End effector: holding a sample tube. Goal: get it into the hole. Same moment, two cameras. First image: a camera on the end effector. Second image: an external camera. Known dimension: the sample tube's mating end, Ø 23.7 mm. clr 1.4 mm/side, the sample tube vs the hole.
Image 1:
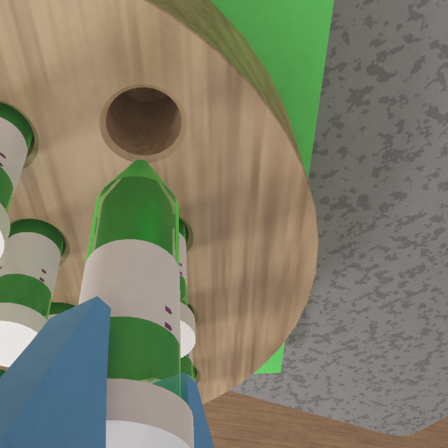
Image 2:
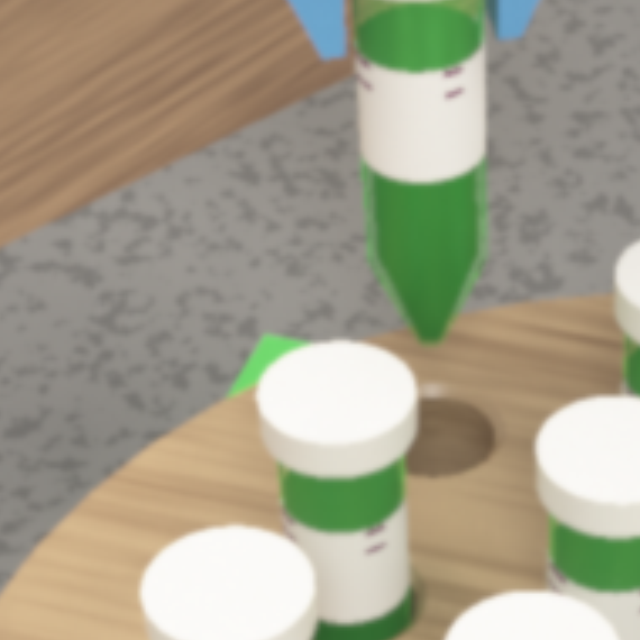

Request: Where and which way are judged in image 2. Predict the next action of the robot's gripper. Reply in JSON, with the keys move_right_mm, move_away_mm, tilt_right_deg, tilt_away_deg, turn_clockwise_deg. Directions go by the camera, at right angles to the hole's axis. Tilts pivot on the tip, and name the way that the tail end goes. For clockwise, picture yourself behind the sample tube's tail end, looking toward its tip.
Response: {"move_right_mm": 0.1, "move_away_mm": 0.0, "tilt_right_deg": 1, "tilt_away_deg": 0, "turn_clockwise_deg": 0}
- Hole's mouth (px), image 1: (143, 126)
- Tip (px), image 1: (140, 167)
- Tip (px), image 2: (430, 338)
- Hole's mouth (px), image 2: (433, 429)
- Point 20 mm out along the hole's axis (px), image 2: (431, 355)
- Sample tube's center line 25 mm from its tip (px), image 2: (426, 237)
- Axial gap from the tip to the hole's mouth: 2.46 cm
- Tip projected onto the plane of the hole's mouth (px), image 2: (433, 429)
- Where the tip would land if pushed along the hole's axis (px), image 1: (143, 125)
